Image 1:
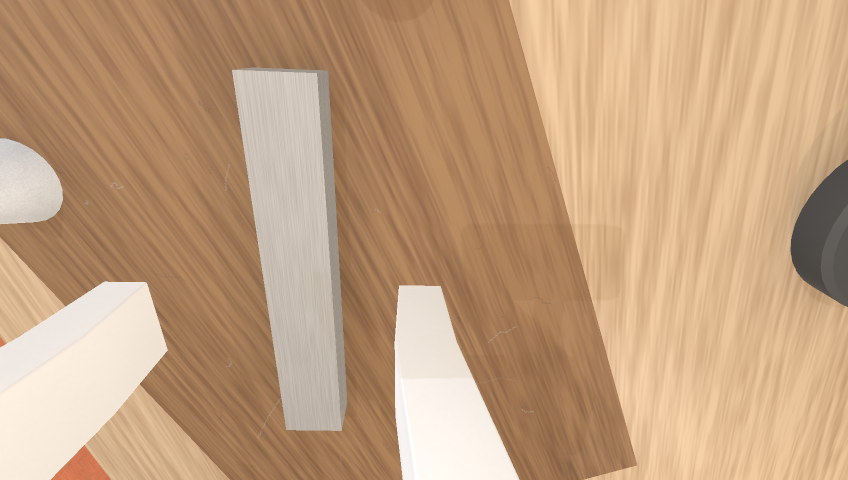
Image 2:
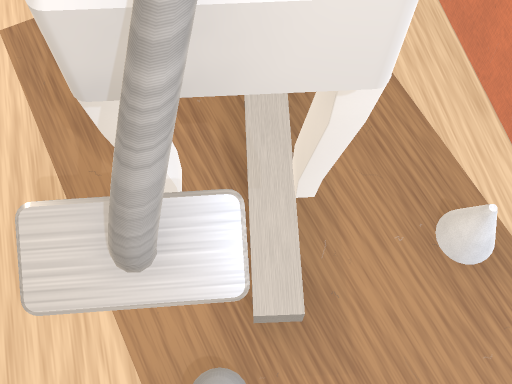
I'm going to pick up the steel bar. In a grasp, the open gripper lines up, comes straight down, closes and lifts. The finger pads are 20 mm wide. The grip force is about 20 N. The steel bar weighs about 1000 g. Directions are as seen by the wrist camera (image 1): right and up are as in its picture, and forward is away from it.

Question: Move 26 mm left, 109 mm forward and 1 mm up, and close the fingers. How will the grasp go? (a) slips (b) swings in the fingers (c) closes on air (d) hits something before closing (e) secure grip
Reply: e
